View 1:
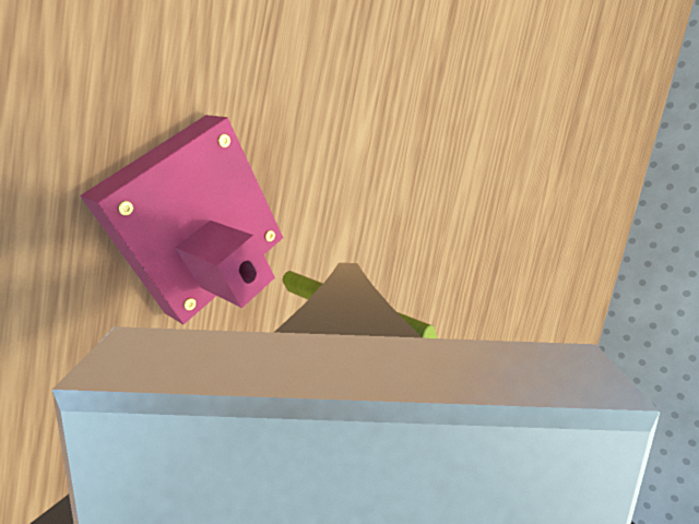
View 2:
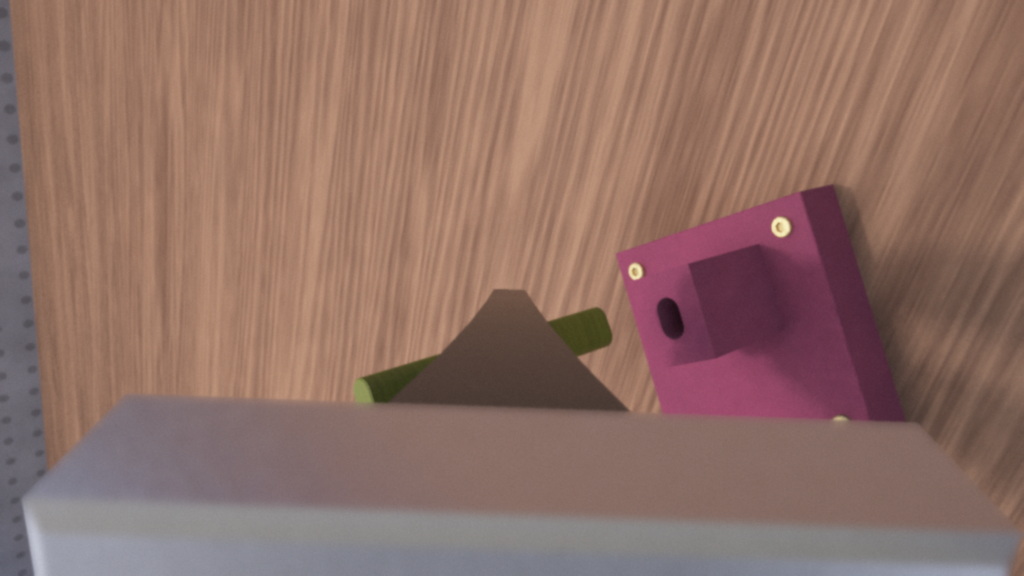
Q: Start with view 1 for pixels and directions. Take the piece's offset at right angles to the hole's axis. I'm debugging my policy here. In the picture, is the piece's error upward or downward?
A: Upward
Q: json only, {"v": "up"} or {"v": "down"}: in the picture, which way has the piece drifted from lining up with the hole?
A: {"v": "up"}
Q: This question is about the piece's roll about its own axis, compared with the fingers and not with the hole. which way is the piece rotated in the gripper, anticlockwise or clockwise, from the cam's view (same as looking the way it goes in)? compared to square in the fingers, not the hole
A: anticlockwise
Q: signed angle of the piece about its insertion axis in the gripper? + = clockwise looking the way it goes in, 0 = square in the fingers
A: -30°
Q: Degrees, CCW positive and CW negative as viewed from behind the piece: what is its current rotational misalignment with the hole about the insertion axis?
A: 3°
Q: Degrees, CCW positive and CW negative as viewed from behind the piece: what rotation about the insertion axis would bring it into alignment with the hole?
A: -3°
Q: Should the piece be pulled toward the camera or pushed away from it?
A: pulled
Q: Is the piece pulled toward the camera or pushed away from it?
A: pushed
